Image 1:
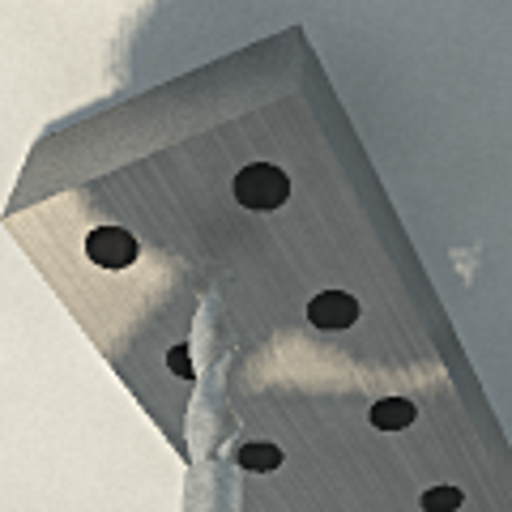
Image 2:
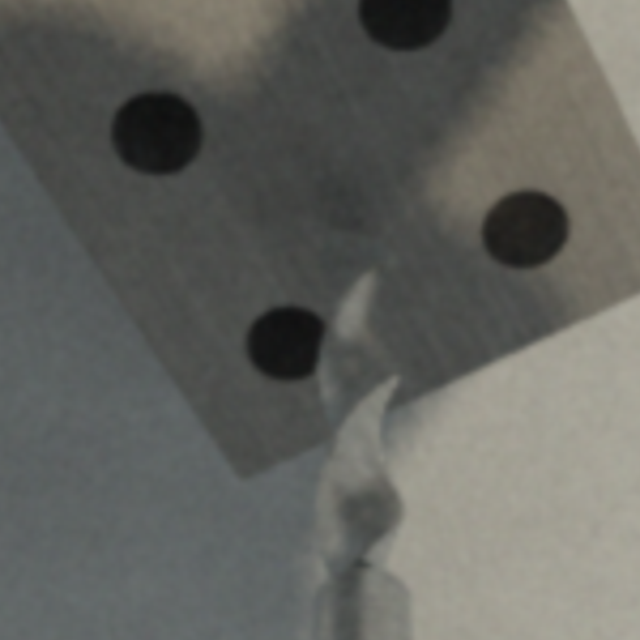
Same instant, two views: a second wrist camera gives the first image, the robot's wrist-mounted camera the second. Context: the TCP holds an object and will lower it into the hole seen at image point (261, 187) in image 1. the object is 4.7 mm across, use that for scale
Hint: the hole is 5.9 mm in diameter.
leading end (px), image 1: [216, 268]
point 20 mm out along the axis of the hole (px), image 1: [254, 314]
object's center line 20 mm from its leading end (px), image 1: [214, 389]
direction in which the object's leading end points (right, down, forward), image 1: [0.00, -0.48, 0.88]
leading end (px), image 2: [357, 247]
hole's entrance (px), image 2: [289, 343]
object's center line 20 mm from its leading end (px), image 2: [360, 448]
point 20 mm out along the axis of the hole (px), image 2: [299, 527]
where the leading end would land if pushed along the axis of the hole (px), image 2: [355, 229]
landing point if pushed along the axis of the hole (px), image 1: [217, 254]
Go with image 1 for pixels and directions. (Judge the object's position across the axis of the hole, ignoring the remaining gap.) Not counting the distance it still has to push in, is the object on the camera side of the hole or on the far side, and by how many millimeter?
On the far side, 8.8 mm.
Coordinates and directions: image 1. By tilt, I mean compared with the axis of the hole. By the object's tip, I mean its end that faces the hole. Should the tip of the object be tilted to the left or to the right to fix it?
The tip should be tilted to the right.
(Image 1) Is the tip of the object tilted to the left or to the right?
The tip is tilted to the left.
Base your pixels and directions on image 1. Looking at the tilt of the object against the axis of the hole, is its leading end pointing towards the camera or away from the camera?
away
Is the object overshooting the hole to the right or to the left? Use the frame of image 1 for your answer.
left
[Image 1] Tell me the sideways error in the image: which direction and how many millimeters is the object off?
Left, 3.9 mm
